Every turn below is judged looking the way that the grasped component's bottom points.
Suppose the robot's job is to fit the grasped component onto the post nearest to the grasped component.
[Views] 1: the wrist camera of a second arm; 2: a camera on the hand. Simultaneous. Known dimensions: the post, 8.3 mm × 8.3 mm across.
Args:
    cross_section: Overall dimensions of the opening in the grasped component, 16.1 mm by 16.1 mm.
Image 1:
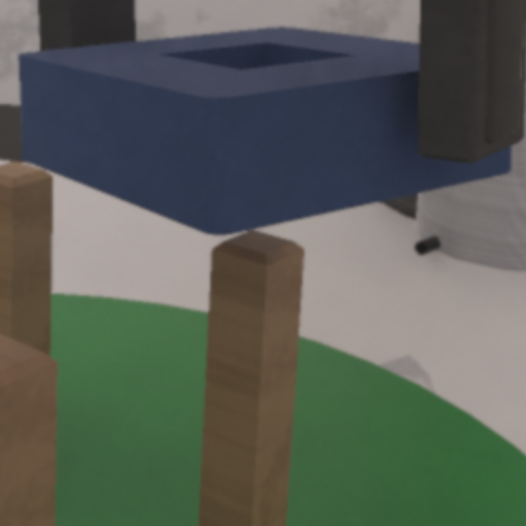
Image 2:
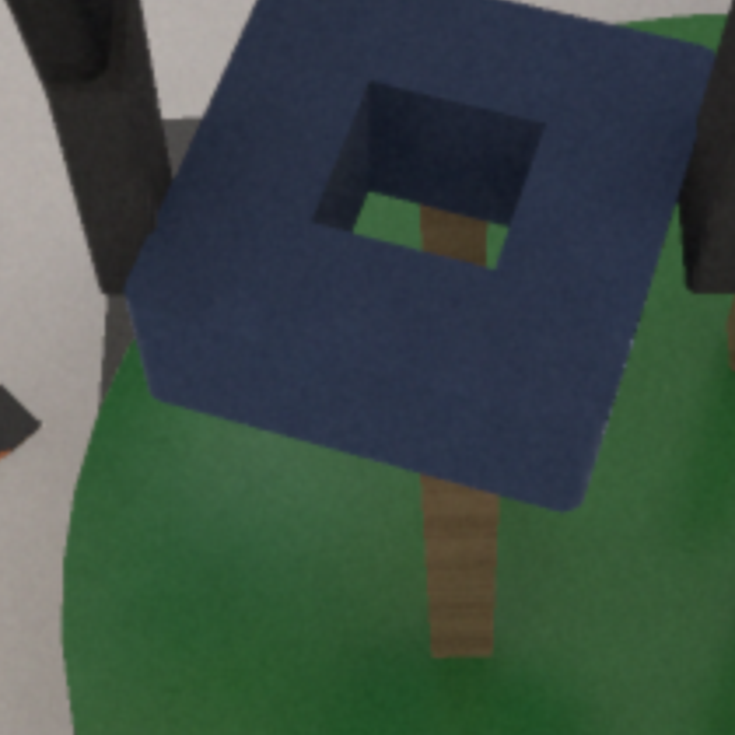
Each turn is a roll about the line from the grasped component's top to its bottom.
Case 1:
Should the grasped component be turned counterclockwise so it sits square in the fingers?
yes

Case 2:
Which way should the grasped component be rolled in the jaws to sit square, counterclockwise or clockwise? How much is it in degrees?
counterclockwise, 18°
